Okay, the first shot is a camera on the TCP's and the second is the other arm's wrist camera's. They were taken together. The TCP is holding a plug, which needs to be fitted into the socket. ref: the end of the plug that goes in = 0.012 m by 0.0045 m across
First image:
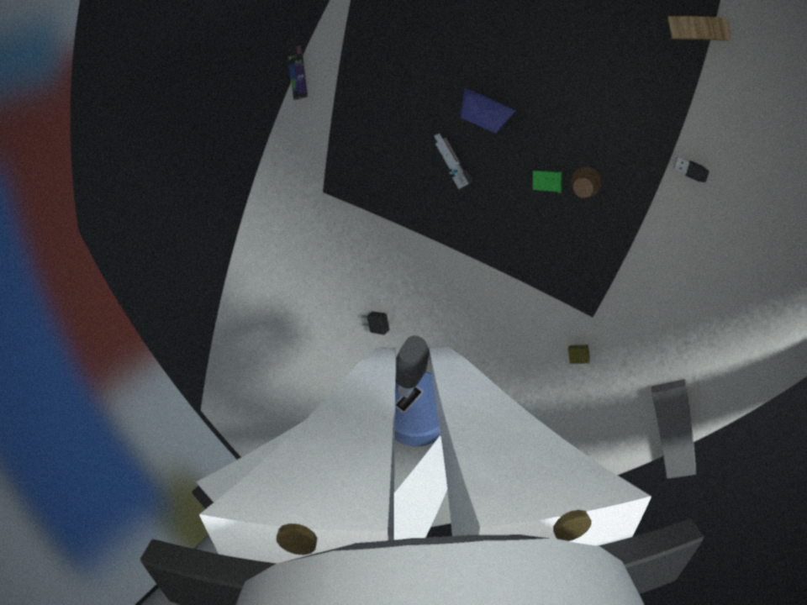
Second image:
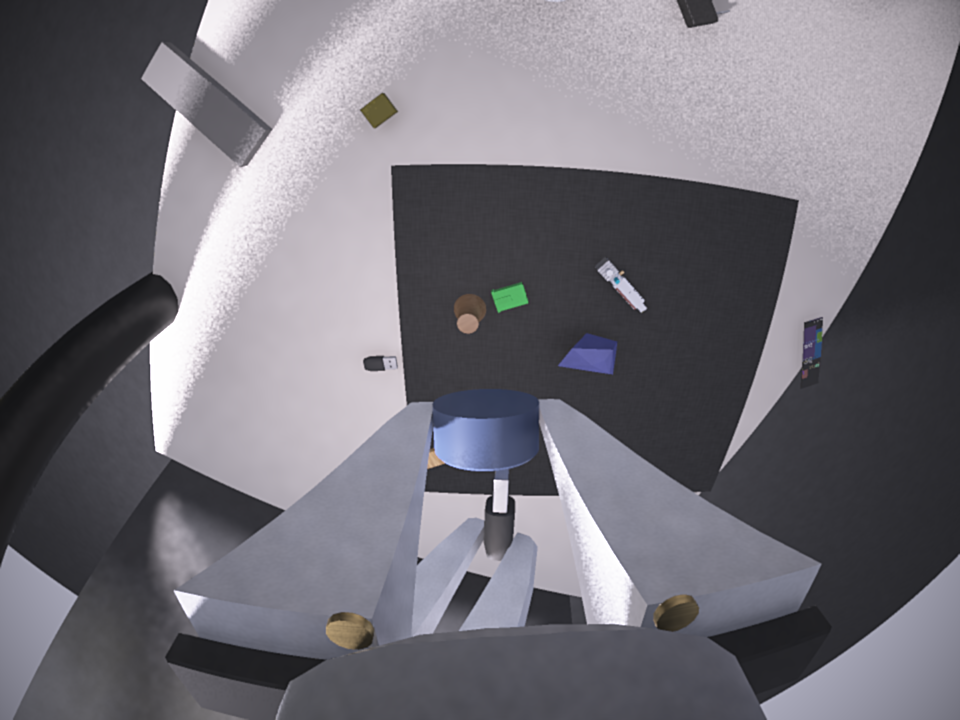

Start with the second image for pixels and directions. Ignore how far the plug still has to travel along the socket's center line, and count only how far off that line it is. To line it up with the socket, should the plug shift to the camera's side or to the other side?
the camera's side
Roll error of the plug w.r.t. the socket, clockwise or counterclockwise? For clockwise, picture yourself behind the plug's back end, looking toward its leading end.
counterclockwise
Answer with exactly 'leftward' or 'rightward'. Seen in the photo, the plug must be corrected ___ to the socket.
leftward
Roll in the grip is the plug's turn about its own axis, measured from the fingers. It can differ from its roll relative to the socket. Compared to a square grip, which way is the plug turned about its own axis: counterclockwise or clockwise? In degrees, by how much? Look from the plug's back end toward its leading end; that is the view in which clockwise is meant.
clockwise, 31°
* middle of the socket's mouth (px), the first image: [408, 398]
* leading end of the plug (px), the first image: [409, 384]
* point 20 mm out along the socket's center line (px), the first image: [408, 378]
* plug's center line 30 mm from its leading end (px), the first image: [412, 350]
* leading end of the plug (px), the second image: [502, 471]
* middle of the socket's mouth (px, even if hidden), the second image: [498, 451]
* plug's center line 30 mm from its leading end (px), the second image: [498, 547]
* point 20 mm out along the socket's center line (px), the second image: [499, 507]
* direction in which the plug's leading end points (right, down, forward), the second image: [0.03, -0.98, -0.19]
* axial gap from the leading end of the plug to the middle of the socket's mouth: 8 mm
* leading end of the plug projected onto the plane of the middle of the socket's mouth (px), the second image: [501, 448]
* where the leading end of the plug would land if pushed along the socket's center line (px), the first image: [410, 392]
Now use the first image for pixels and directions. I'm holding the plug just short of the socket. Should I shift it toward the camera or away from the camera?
I should shift it toward the camera.
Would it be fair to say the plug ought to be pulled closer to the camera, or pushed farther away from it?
pulled
